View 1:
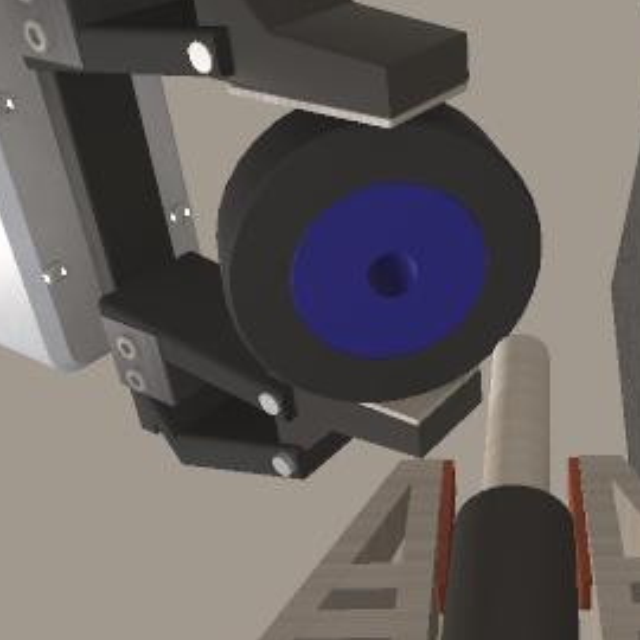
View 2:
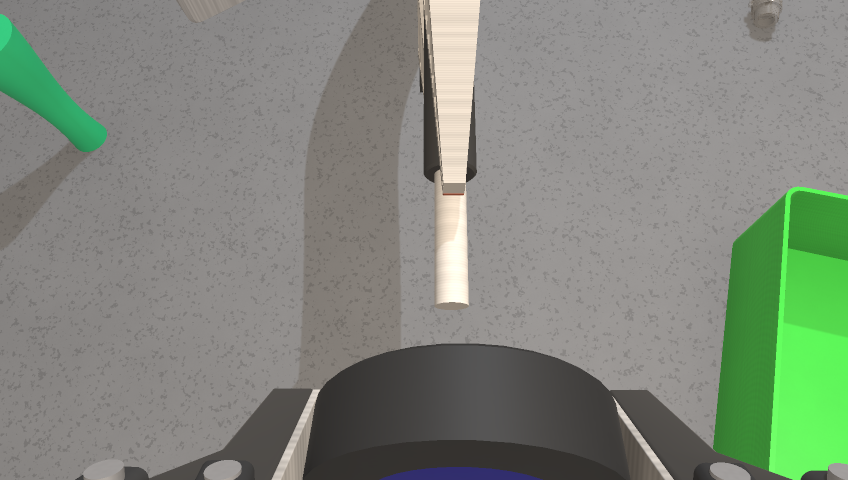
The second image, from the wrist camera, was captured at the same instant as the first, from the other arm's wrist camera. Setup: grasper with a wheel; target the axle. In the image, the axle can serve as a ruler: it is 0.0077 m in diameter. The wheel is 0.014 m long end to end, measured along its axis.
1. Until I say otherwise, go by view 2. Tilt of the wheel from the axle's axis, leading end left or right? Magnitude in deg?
0.7 degrees right
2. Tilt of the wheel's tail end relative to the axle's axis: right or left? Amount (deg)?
0.7 degrees left
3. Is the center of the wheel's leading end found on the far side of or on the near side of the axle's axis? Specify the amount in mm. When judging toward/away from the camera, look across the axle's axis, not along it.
21 mm to the near side
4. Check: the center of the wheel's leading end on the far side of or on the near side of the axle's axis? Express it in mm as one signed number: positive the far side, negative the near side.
-21
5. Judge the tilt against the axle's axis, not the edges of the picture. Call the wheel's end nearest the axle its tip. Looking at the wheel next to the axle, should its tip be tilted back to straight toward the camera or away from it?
Its tip should be tilted back toward the camera.
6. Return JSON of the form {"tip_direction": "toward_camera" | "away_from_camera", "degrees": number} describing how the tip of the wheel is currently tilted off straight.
{"tip_direction": "away_from_camera", "degrees": 20.6}
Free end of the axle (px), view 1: x=521, y=357
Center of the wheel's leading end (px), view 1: x=392, y=275
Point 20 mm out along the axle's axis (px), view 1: x=524, y=284
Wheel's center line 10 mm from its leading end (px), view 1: x=379, y=246
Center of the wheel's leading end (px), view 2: x=463, y=415
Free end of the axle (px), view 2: x=451, y=306
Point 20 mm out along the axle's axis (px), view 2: x=452, y=398
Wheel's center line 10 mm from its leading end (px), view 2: x=463, y=474
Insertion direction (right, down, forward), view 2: [0.00, -0.94, 0.34]
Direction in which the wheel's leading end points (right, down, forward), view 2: [0.04, -0.76, 0.65]
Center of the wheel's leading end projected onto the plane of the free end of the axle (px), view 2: x=460, y=280
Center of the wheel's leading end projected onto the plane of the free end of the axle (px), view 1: x=368, y=362
